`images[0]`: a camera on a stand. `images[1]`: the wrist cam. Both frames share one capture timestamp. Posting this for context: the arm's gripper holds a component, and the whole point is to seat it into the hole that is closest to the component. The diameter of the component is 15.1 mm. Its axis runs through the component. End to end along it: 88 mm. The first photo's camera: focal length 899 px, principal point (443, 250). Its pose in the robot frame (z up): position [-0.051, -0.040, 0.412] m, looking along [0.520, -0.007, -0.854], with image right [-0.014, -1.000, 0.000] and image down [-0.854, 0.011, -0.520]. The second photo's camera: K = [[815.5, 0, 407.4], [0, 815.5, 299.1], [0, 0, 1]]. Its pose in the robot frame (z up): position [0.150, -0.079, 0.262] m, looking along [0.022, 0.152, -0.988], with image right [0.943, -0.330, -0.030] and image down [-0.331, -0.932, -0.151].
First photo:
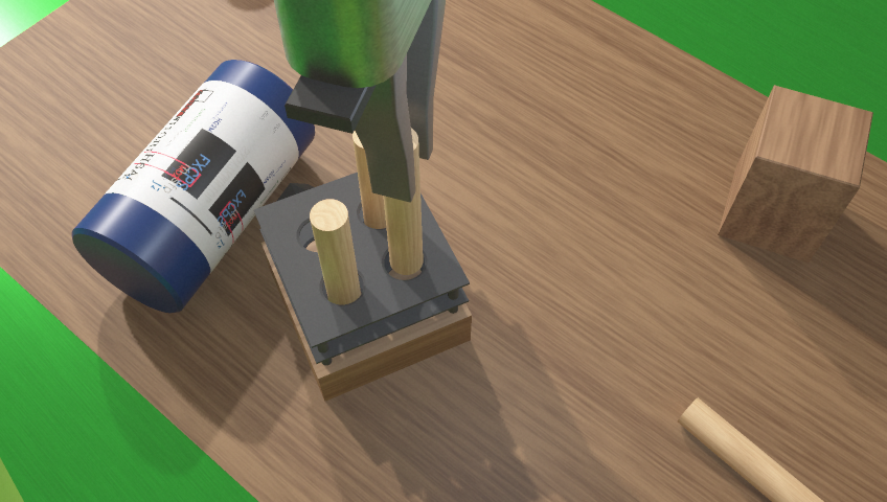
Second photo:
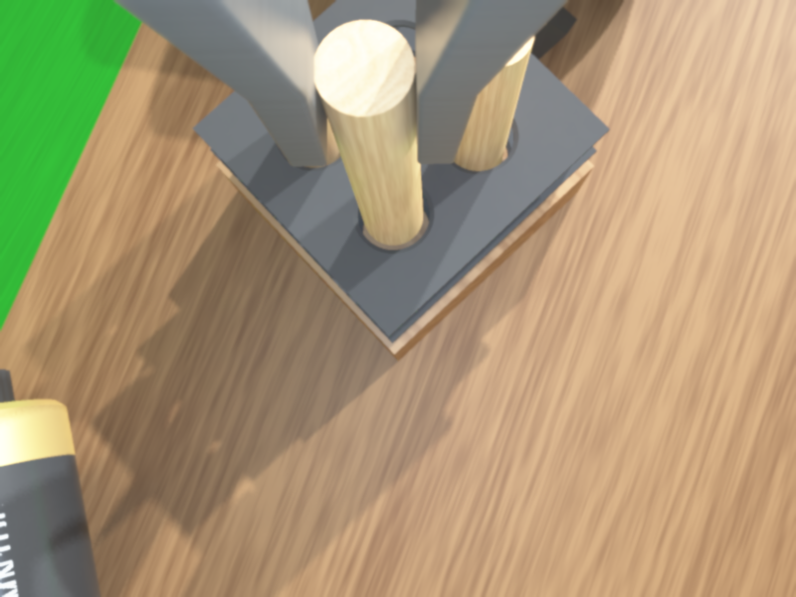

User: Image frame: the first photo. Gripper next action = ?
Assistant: It's lined up and straight, so guide it straight in.
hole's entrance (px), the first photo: (404, 261)
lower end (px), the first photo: (406, 260)
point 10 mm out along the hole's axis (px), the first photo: (403, 250)
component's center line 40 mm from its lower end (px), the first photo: (403, 212)
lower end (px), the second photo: (393, 216)
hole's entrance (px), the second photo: (393, 213)
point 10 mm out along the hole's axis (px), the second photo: (391, 203)
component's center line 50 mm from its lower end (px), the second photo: (380, 152)
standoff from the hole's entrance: 1.2 mm
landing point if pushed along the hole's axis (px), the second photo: (393, 217)
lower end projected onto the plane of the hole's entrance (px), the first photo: (406, 262)
